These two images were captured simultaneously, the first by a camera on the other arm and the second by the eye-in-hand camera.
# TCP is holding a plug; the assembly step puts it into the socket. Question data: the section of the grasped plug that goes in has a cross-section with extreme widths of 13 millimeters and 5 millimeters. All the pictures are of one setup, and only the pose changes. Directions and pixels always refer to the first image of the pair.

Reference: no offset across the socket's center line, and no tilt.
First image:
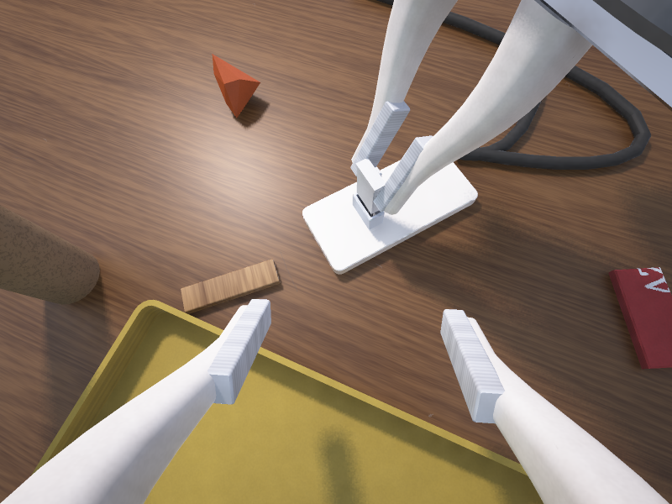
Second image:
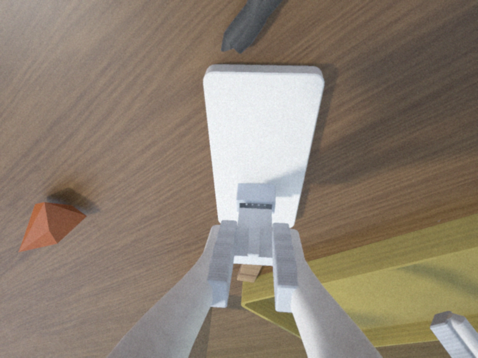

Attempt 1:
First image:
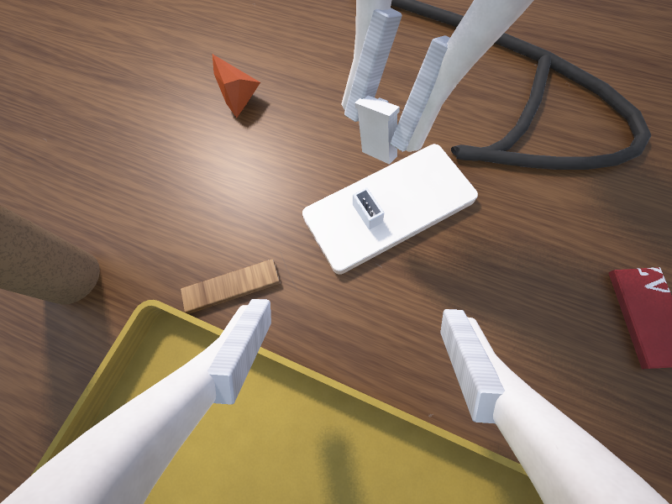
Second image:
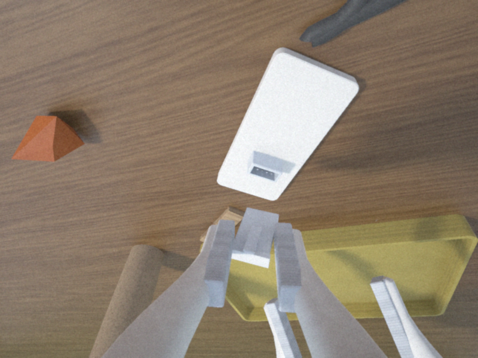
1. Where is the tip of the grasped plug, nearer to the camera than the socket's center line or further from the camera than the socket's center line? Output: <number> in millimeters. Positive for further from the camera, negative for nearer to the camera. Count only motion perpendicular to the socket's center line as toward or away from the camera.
+5.1

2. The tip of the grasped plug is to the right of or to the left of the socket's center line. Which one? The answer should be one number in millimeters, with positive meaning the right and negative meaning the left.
+2.5

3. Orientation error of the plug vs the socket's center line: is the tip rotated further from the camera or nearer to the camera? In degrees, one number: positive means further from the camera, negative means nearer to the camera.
-12
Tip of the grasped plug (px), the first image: (379, 154)
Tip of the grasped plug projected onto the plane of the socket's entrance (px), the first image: (374, 194)

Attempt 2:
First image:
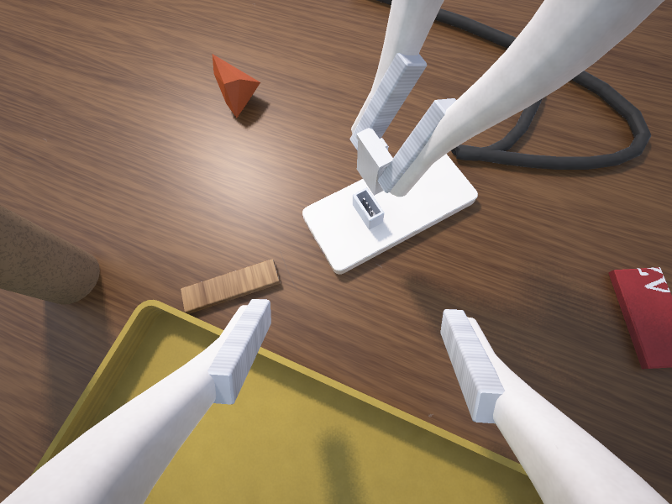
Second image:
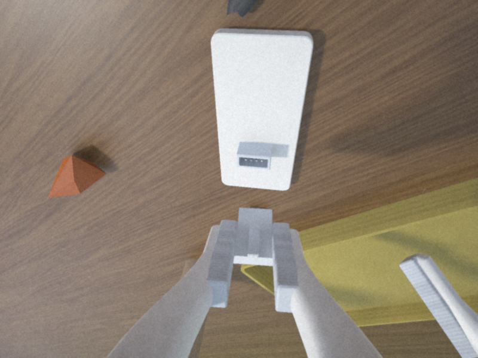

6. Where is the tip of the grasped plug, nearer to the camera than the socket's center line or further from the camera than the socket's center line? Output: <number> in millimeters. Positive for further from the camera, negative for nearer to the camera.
-4.6

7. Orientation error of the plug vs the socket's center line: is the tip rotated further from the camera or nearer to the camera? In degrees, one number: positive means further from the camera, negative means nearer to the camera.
+4
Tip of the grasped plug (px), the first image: (370, 179)
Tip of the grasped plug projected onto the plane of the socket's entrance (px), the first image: (367, 212)

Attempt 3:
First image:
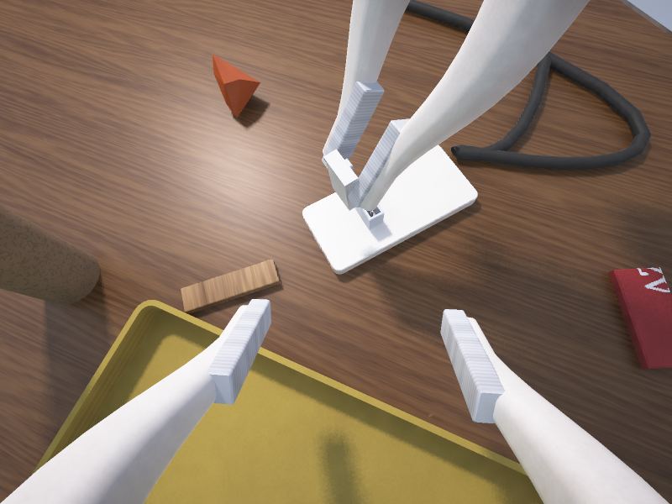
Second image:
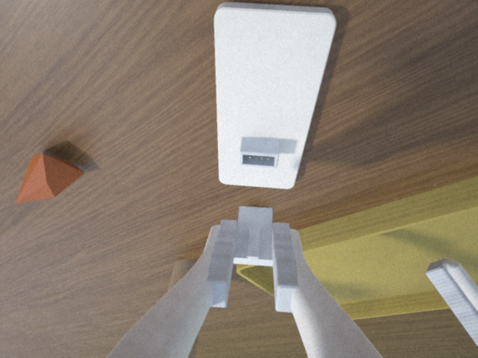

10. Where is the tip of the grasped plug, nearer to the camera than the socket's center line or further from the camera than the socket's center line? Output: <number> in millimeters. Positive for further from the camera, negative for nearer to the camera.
-6.2

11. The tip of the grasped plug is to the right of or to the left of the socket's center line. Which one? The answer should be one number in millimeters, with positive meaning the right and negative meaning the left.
-9.7

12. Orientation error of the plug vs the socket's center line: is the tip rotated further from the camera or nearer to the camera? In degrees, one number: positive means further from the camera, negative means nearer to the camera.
+2
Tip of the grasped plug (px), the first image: (346, 196)
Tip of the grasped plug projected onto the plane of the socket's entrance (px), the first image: (346, 215)

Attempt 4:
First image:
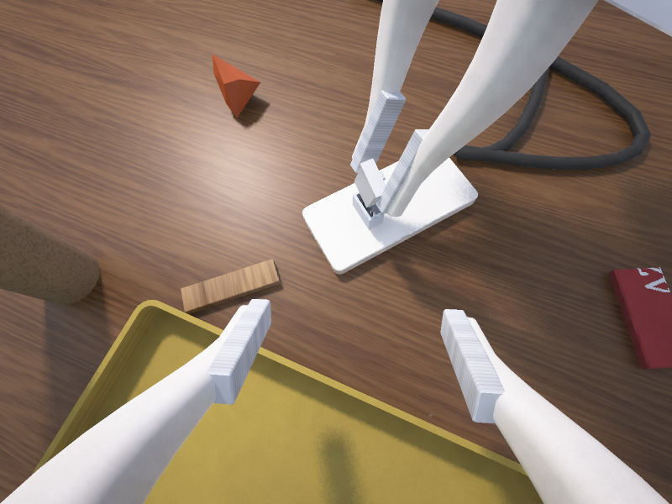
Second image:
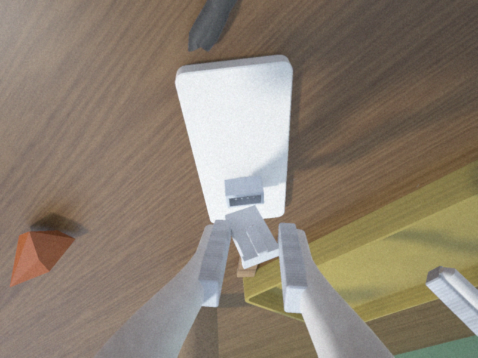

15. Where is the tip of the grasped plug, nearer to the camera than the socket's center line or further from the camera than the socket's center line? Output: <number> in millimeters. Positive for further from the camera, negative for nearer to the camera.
+2.0

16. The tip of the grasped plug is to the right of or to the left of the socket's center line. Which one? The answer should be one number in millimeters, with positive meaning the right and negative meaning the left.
-1.8

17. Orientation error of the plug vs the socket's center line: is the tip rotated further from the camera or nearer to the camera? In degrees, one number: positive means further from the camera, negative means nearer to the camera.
+15
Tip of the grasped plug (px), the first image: (365, 192)
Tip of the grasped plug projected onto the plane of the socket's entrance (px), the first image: (364, 199)

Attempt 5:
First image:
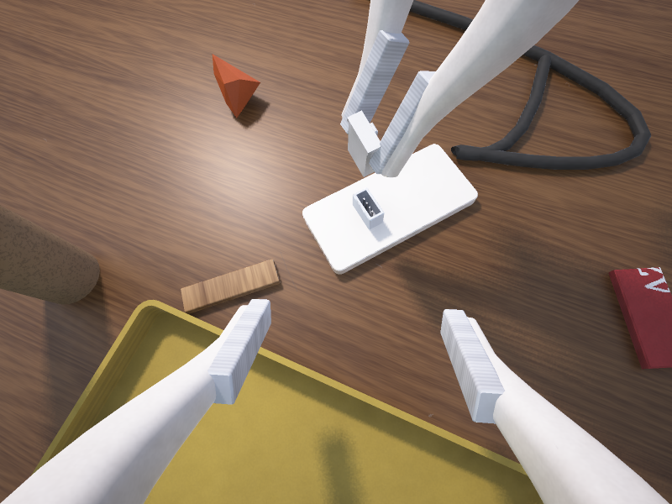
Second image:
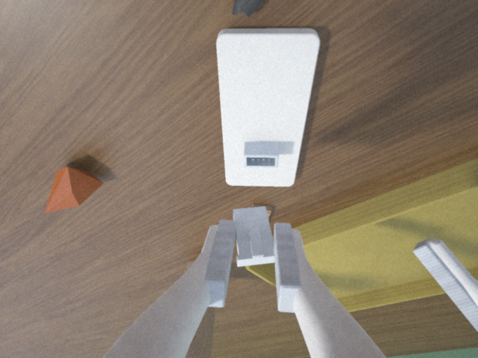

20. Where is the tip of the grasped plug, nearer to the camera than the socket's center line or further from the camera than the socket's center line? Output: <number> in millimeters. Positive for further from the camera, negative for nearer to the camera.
+3.3

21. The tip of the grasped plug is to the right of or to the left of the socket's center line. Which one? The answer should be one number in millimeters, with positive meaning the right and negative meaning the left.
-4.2

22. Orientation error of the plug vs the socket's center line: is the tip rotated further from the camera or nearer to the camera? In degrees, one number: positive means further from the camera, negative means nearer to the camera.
+10
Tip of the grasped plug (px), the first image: (361, 160)
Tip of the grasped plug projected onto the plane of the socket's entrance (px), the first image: (359, 196)
